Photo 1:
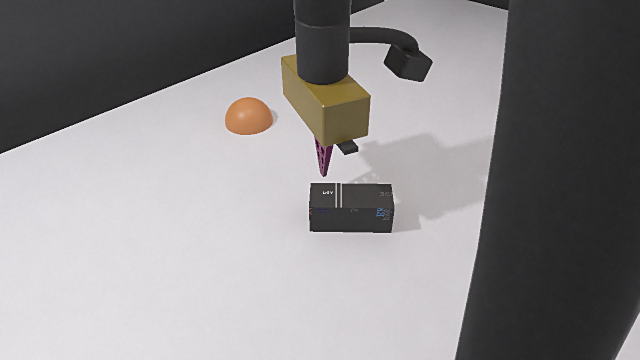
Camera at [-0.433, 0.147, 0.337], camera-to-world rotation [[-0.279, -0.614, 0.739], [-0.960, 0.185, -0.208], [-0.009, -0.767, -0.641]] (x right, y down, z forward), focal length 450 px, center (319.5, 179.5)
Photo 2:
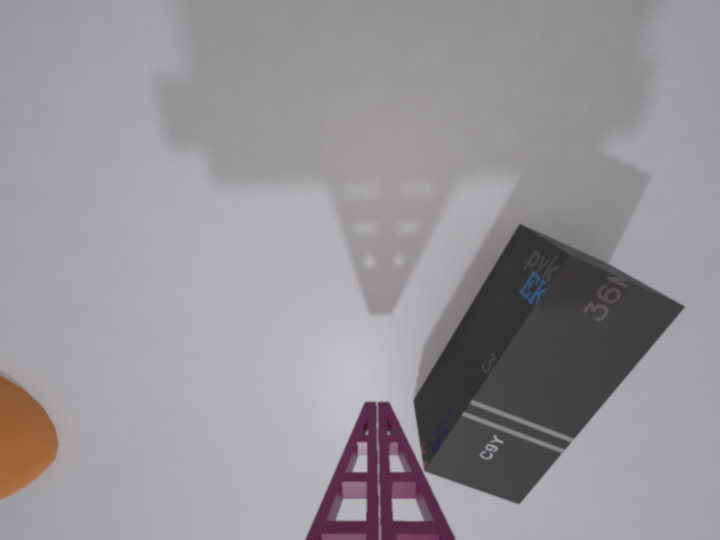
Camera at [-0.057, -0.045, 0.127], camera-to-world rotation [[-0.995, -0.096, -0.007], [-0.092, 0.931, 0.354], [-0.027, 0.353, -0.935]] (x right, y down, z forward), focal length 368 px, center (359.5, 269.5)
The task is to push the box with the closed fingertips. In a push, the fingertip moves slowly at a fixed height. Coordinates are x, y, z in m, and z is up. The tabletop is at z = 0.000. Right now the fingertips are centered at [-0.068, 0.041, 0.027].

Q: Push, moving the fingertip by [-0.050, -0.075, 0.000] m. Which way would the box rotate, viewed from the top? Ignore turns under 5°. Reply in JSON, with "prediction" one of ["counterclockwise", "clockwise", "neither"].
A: {"prediction": "neither"}

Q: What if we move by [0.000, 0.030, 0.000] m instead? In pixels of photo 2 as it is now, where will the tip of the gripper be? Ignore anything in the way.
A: [368, 471]
